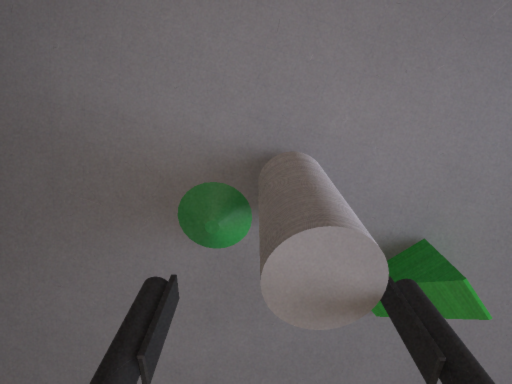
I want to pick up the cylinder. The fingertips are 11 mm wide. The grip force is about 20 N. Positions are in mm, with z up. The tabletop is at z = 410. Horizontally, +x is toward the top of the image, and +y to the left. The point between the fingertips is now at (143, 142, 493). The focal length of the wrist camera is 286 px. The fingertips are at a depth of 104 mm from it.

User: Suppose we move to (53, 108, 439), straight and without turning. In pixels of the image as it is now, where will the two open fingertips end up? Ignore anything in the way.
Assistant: (265, 339) and (378, 340)

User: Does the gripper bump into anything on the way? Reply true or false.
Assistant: false
